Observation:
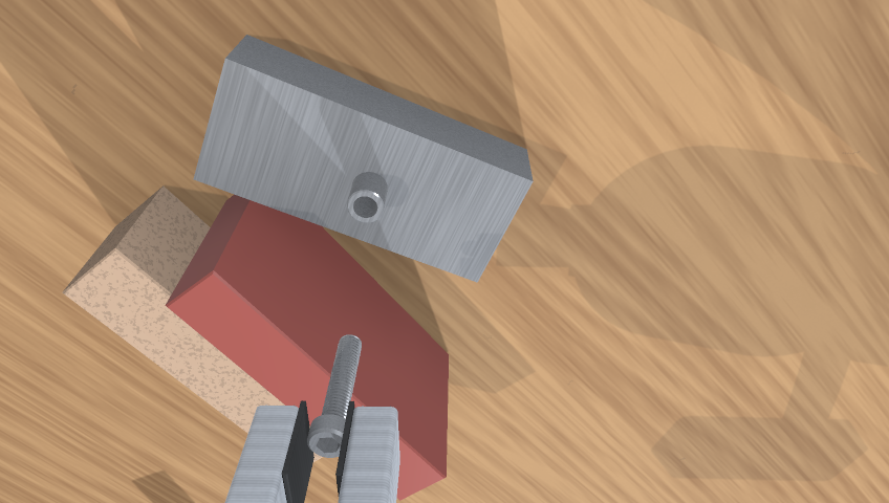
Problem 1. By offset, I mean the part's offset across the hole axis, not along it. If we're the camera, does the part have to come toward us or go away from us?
toward us
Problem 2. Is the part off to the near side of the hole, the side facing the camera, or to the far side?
far
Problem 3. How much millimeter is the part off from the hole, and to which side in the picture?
4 mm to the right
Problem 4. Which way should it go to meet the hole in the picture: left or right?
Left
